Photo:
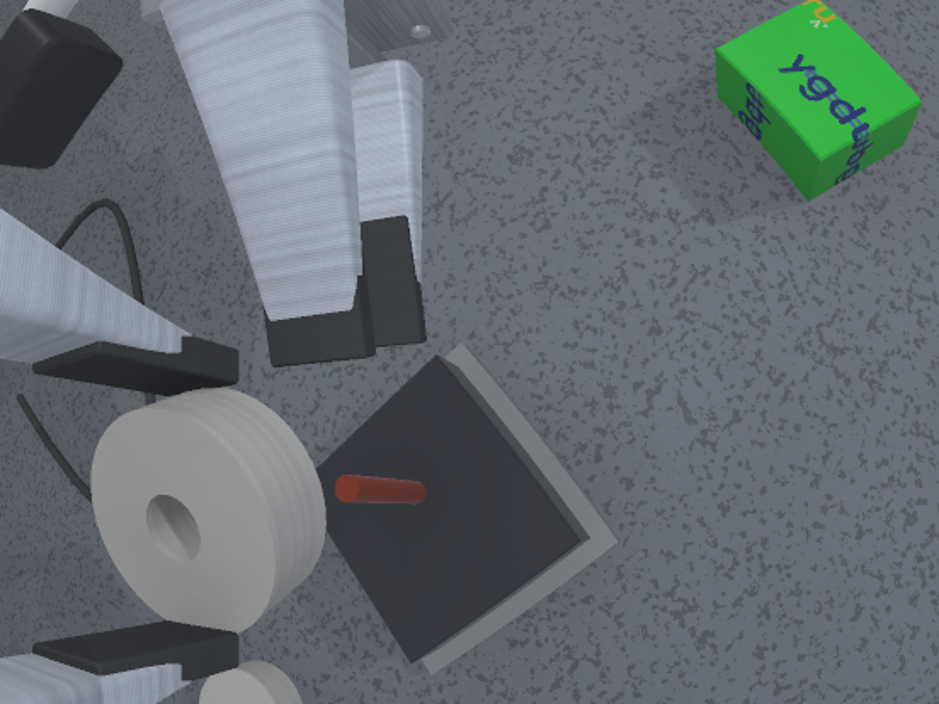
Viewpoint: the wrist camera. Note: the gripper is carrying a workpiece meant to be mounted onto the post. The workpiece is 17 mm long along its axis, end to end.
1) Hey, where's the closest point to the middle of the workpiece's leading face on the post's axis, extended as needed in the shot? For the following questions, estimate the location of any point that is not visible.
(243, 482)

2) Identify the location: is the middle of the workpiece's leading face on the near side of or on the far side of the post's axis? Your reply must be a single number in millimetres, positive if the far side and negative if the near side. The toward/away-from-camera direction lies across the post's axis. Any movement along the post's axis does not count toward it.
3.5

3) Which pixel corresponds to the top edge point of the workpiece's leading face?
(207, 386)

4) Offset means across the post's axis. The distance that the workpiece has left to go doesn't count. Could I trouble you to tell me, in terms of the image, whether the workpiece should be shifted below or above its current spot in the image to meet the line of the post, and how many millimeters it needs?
Above, 2.8 mm

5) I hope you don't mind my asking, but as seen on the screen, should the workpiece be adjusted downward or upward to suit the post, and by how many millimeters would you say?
Upward, 2.8 mm

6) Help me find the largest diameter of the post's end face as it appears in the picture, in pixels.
28 px

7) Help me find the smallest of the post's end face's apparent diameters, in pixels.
24 px

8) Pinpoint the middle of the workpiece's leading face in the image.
(229, 496)

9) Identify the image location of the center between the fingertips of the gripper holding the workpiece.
(199, 508)

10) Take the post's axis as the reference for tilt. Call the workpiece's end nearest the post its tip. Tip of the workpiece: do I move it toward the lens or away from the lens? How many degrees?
Toward the lens, 2°

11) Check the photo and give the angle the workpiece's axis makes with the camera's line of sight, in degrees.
45°

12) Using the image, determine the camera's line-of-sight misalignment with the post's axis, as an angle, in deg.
31°

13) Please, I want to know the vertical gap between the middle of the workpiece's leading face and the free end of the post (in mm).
40.1 mm

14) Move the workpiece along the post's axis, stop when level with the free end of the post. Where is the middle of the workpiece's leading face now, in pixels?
(334, 499)

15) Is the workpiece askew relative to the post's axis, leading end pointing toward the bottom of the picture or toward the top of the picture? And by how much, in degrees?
up, 21°

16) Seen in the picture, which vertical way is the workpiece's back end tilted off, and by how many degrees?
Down, 21°
